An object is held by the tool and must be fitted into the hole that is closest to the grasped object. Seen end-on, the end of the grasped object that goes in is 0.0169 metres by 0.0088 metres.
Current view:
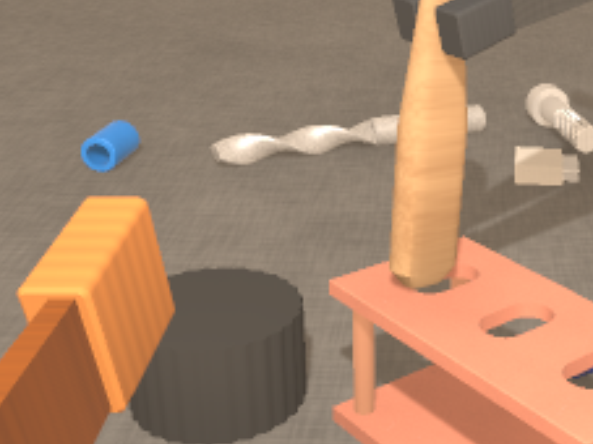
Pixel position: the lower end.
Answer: (421, 281)
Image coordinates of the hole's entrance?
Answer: (443, 277)
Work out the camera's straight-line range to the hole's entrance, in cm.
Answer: 23.0 cm
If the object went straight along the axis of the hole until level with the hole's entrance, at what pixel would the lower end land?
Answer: (421, 285)
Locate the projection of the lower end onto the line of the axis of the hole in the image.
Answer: (443, 274)
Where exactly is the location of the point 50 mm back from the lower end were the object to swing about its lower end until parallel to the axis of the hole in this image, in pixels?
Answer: (425, 67)
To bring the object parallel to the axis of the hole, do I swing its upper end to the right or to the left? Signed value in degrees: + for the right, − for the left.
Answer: -3
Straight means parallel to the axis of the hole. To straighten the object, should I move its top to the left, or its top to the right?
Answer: Top to the left
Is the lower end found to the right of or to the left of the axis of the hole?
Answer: left
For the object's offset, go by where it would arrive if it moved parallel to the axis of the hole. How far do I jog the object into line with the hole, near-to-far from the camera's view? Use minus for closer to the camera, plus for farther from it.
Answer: +3.9 mm
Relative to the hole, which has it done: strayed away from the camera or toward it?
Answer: toward
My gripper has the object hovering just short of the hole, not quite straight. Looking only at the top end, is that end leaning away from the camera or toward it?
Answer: Away from the camera.
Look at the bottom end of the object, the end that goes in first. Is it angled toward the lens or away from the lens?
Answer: toward
